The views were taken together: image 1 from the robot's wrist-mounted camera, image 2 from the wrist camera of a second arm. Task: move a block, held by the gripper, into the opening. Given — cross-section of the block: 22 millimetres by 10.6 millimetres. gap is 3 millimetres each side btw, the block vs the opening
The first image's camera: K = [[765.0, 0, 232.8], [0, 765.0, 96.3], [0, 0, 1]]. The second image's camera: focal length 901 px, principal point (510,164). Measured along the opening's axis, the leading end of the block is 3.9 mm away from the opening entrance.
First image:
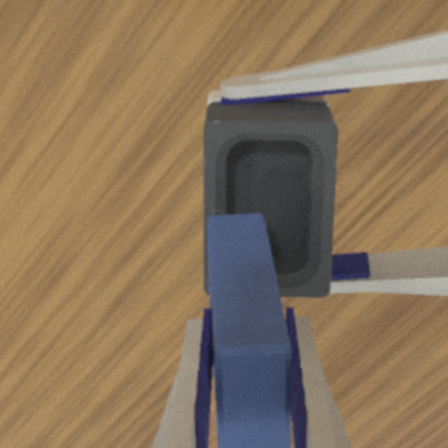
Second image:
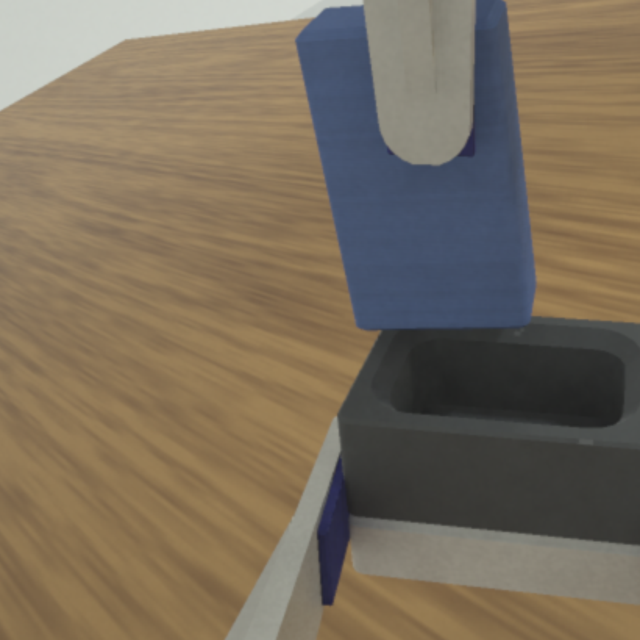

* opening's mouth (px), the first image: (268,213)
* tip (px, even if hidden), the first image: (236,263)
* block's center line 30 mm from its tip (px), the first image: (249,371)
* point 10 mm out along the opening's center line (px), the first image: (270,236)
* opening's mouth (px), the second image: (509,367)
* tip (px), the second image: (449,308)
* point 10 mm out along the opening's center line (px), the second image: (508,295)
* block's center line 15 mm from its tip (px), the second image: (432,205)
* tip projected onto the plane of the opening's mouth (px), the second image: (450,334)
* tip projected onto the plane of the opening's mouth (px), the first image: (236,254)
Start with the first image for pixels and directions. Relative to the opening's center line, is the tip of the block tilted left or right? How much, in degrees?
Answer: left, 4 deg
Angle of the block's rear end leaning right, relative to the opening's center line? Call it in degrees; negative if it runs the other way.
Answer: 4
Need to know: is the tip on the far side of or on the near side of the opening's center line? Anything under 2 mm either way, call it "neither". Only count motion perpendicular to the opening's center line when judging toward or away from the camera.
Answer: far side
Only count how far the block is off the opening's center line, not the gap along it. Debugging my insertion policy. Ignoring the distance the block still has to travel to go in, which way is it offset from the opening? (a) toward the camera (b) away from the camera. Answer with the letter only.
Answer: b
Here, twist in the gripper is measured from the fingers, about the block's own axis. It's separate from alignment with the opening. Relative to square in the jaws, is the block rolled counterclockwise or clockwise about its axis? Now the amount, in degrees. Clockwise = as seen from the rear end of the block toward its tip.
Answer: 0 deg
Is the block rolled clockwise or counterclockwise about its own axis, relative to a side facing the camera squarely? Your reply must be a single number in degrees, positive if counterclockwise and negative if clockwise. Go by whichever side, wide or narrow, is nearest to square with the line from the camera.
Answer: -5
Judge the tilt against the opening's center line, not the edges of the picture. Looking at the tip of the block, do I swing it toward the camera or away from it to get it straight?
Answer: Away
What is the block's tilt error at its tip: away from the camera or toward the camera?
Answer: The tip is off by 5° toward the camera.
